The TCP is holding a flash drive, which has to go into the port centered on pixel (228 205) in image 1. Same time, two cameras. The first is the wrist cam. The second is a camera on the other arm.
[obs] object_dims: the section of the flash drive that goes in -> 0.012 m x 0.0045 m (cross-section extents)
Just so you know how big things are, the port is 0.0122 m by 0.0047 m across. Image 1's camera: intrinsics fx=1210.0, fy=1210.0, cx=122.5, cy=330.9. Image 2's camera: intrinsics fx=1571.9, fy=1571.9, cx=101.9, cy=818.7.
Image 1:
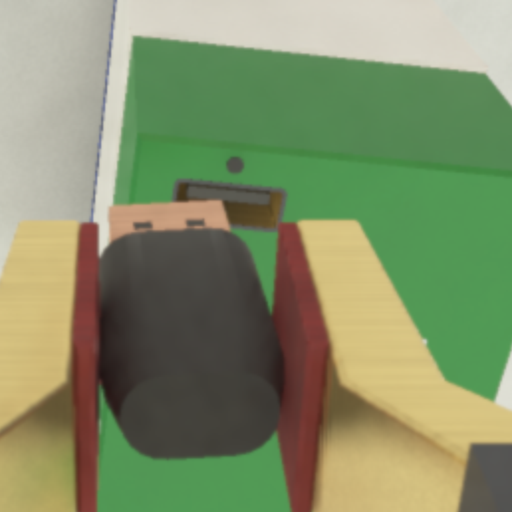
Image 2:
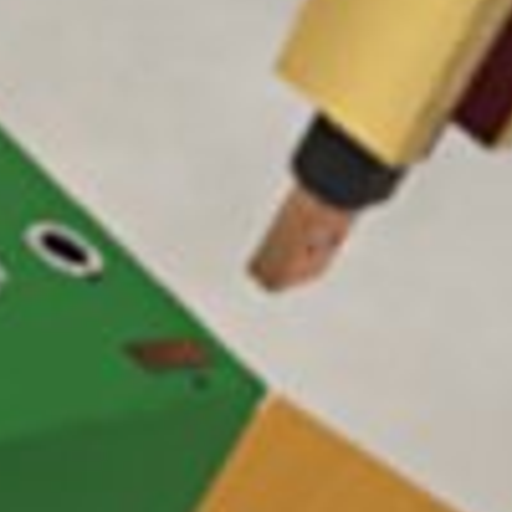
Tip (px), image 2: (282, 274)

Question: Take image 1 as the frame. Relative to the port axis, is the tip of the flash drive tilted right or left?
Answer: Left

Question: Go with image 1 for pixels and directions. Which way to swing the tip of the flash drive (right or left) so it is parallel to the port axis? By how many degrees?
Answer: Right, 2 degrees
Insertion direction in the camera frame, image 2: [-0.41, 0.63, 0.66]
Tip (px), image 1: (165, 221)
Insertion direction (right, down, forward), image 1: [-0.01, -0.51, 0.86]

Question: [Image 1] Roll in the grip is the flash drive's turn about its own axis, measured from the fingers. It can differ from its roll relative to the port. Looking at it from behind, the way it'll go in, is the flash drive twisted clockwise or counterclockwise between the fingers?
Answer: counterclockwise

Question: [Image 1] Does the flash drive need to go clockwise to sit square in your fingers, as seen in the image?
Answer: Yes
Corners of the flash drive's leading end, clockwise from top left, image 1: (107, 205), (222, 199), (222, 238), (109, 244)
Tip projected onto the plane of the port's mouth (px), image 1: (161, 174)
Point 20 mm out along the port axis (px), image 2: (254, 200)

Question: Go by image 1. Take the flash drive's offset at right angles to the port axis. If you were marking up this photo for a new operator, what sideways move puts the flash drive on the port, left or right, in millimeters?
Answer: Right, 7.1 mm
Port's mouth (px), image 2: (171, 354)
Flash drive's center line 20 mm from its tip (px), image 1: (181, 310)

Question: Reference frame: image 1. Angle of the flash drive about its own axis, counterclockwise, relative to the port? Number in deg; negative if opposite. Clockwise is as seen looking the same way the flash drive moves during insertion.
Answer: 9

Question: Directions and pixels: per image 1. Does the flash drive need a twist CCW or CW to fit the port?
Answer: It needs a 9° twist CW.
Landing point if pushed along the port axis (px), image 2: (231, 364)
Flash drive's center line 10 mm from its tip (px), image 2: (328, 198)
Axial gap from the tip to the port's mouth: 12.4 mm

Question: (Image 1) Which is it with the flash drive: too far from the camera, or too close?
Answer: Too close to the camera, 5.1 mm.
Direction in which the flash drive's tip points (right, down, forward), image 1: [-0.04, -0.48, 0.87]
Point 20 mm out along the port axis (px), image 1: (244, 289)

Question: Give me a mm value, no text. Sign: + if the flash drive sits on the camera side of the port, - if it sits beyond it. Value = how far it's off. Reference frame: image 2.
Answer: -5.7

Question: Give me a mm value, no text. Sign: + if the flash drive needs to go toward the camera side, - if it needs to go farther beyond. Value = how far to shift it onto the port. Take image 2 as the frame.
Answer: 5.7
